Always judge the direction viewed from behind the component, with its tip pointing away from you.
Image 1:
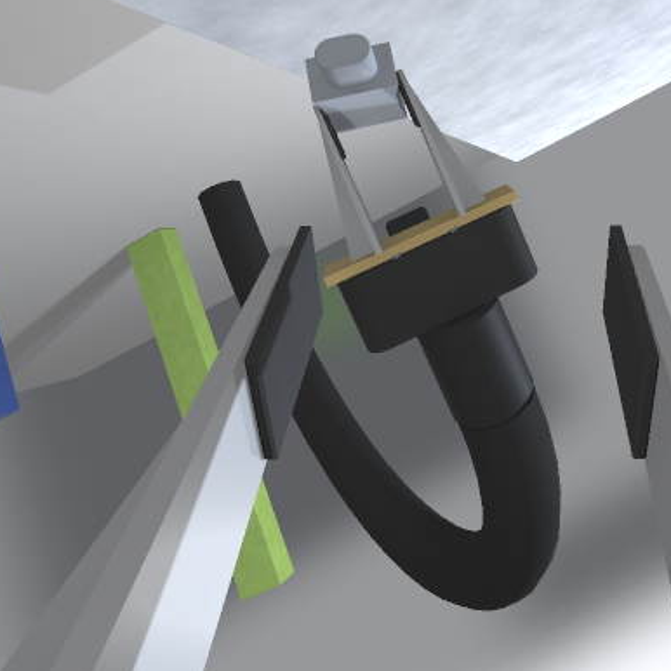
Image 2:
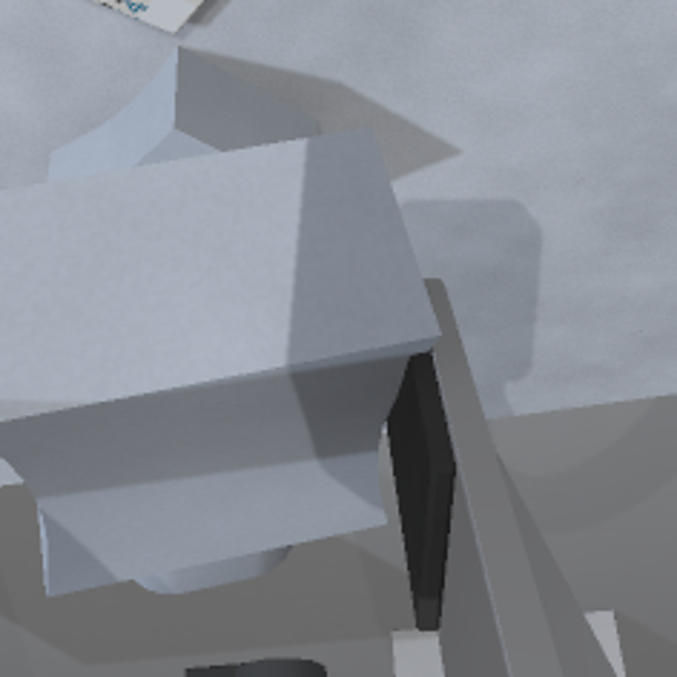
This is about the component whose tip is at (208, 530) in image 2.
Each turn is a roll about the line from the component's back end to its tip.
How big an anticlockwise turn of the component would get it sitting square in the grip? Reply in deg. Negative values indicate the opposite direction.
-12

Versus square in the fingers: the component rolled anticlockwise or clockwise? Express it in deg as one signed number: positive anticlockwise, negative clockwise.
12

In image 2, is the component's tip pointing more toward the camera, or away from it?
away
